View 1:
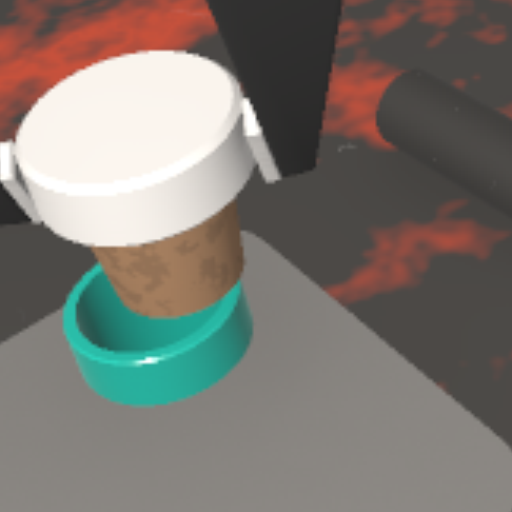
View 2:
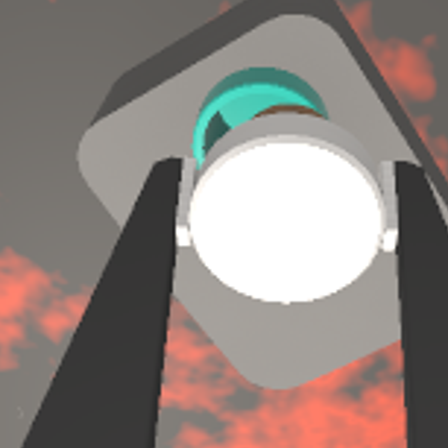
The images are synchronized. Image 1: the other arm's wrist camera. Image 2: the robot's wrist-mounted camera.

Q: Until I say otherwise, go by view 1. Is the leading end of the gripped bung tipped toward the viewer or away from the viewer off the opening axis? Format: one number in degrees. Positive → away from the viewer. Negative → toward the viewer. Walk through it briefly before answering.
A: If it were straight, the gripped bung would be seen about 51° from end-on
It's seen about 51° from end-on
Its tail end leans 51 - 51 = 0°
So: 0
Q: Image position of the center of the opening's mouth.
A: (150, 297)
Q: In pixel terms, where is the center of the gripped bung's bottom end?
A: (180, 272)
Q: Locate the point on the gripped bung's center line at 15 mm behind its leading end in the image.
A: (153, 193)
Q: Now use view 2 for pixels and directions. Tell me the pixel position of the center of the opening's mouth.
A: (261, 147)
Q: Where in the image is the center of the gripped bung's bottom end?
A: (288, 150)
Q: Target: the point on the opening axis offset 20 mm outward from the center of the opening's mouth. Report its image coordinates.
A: (257, 197)
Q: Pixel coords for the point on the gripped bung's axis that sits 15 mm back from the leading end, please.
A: (288, 186)
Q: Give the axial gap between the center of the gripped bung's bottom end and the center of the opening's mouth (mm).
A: 2.9
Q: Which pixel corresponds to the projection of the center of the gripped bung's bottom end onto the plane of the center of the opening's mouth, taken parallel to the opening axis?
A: (288, 143)
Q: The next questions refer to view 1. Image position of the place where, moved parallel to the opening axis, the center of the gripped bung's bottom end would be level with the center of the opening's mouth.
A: (185, 286)
